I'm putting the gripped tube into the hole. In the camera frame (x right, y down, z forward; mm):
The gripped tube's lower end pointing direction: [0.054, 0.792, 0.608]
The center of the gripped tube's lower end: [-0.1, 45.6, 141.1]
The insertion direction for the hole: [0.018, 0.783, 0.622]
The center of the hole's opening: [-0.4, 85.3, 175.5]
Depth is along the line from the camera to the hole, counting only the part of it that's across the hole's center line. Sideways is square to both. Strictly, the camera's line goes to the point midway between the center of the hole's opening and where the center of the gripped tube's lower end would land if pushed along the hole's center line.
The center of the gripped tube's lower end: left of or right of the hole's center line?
Right

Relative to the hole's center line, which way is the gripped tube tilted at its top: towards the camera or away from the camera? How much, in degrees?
1° away

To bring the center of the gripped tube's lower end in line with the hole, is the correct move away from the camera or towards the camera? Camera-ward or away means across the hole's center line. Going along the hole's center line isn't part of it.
Away

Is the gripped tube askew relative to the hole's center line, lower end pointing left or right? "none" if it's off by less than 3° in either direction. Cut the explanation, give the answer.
none
